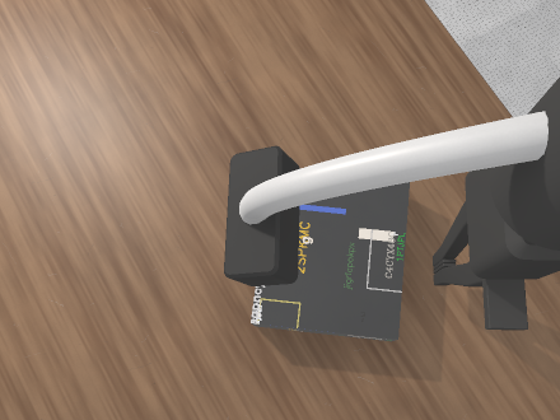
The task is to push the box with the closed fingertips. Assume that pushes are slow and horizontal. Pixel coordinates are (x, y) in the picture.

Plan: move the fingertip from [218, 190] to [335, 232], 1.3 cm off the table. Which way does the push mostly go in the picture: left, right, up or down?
right

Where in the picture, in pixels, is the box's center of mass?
[331, 254]

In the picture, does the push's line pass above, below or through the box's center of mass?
Above it

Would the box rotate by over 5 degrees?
Yes
